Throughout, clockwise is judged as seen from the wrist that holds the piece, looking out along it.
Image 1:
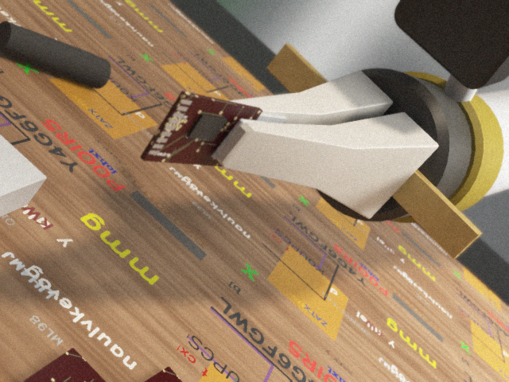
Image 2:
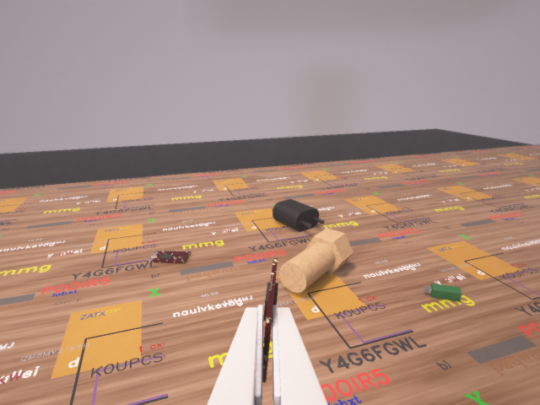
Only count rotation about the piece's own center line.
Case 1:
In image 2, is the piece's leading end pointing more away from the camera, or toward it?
away

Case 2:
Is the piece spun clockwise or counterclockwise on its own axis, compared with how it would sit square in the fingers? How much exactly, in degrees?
4.3° clockwise
